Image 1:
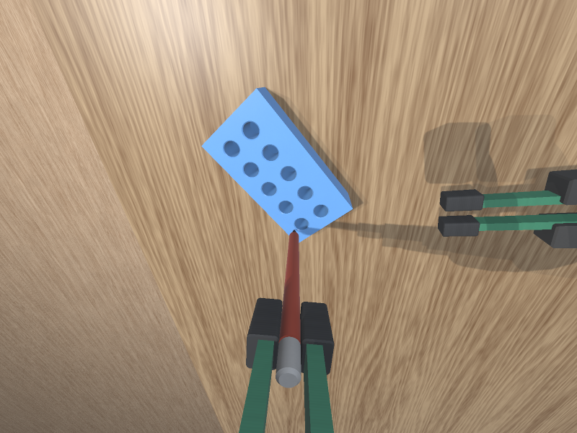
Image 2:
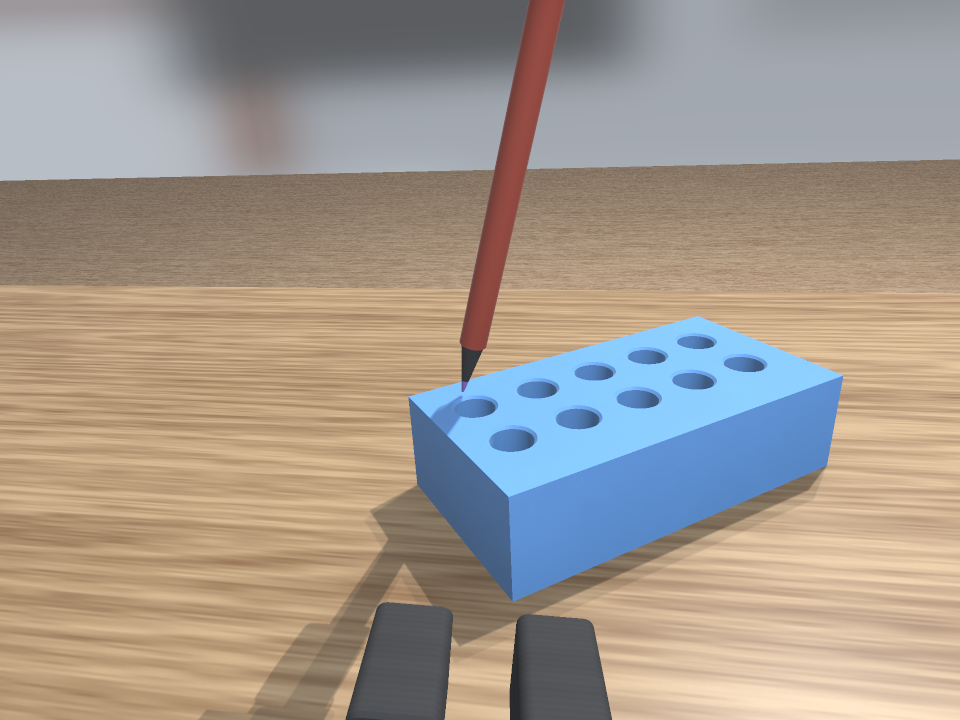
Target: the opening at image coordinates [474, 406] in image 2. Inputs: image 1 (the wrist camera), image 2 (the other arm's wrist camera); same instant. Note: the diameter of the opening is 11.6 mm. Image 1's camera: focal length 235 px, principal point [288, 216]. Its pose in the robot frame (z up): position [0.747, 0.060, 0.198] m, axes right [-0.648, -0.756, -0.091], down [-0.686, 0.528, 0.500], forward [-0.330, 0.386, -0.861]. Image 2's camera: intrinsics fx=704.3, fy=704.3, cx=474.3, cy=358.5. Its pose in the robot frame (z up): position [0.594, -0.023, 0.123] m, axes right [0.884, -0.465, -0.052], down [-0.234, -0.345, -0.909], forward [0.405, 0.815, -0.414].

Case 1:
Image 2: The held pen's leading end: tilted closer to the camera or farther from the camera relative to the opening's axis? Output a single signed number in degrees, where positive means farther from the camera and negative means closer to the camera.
7
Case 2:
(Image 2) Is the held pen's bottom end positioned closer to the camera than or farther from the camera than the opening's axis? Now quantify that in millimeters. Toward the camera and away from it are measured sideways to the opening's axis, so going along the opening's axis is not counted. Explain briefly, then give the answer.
Image 2: leading end at [462, 391], opening at [474, 406]
Image 1: leading end at [294, 229], opening at [301, 224]
Let g be the gap along the axis, d the offset away from image 2's camera, and s the offset to the right in image 2
s ≈ -3.1 mm
In image 2 it looks 4.4 mm out along the axis: 0.88 g + 0.47 d = 4.4
In image 1 it looks -5.7 mm across the axis (right is positive): -0.95 d - 0.3 s = -5.7
Solving: g = 1.3 mm, d = 7.0 mm
Answer: 7.0 mm farther
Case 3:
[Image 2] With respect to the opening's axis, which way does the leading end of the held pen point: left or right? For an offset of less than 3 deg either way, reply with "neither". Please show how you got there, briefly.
Leading end at [462, 391]
50 mm back along its center line: [498, 226]
If it were straight, that would be at [451, 217]
The difference has a component of 46.0 px right
At about 3.96 px/mm, that's 46.0 / 3.96 = 11.6 mm
Its tail end leans asin(11.6 / 50) = 13° that way, so its leading end points left
Answer: left
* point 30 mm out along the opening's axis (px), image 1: [299, 246]
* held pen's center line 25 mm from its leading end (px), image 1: [293, 240]
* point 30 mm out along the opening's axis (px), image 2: [468, 304]
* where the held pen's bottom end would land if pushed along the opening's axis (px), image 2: [462, 395]
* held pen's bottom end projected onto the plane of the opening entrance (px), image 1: [294, 229]
